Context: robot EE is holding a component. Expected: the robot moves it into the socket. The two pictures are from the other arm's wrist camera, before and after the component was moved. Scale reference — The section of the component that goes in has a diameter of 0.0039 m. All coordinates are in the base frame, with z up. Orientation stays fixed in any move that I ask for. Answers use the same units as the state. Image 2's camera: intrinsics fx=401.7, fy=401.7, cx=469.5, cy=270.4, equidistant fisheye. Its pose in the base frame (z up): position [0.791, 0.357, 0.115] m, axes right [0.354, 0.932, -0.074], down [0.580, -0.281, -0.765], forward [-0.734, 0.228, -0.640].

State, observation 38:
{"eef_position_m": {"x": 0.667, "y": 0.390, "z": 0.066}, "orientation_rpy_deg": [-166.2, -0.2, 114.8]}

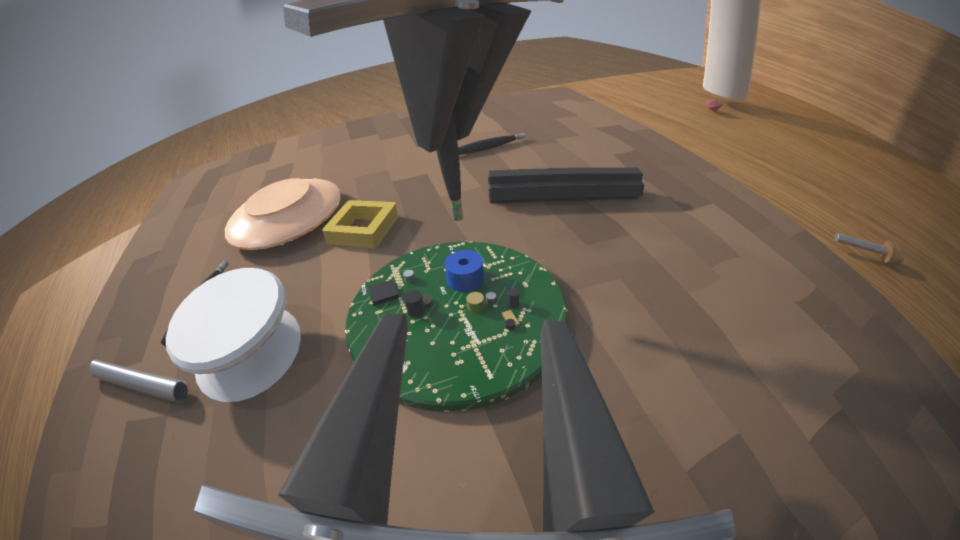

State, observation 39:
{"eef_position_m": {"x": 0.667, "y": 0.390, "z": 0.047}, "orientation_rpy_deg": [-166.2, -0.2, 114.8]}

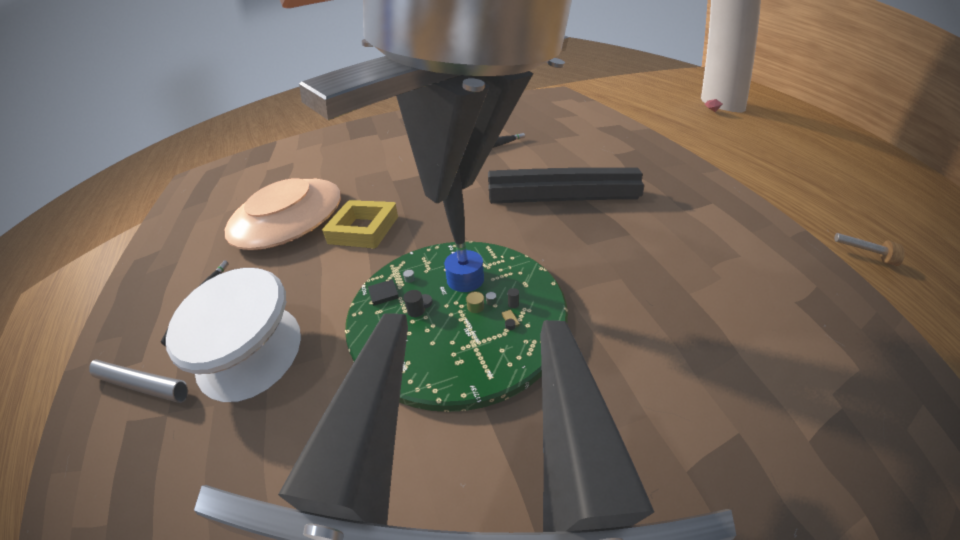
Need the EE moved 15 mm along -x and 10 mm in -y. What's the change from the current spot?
{"x": -0.015, "y": -0.010, "z": 0.000}
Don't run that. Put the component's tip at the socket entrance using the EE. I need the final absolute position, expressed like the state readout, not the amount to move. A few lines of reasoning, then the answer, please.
Now at {"x": 0.667, "y": 0.390, "z": 0.047}
Move by {"x": 0.000, "y": 0.000, "z": -0.001}
x: 0.667 + 0.000 = 0.667
y: 0.390 + 0.000 = 0.390
z: 0.047 - 0.001 = 0.046
Answer: {"x": 0.667, "y": 0.390, "z": 0.046}
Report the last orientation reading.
[-166.2, -0.2, 114.8]
